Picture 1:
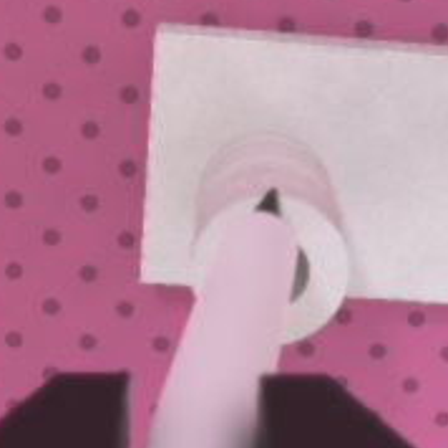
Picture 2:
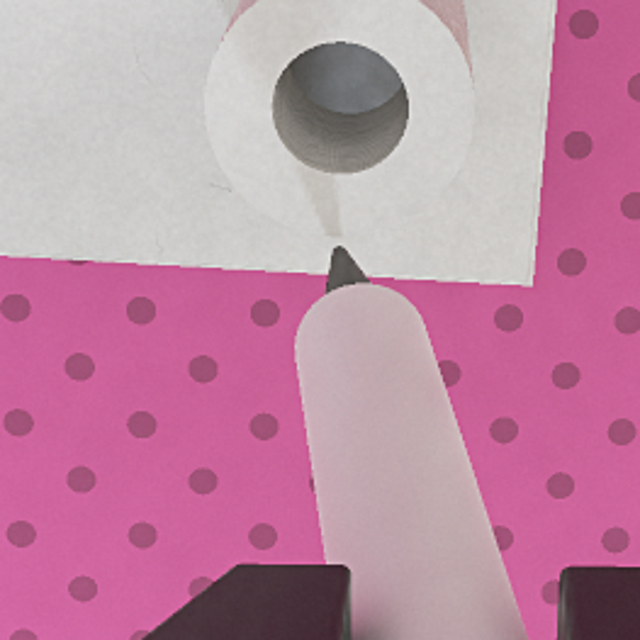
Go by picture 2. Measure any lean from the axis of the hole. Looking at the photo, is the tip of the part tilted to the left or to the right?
To the left.
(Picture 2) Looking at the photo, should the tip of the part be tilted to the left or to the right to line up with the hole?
To the right.
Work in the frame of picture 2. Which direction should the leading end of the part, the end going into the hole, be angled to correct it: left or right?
right
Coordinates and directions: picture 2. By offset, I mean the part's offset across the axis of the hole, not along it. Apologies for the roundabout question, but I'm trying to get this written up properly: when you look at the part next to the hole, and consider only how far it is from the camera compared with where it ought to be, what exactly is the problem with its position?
It's too far from the camera
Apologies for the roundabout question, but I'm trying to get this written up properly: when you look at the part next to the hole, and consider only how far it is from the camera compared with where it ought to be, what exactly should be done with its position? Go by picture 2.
Move it closer to the camera
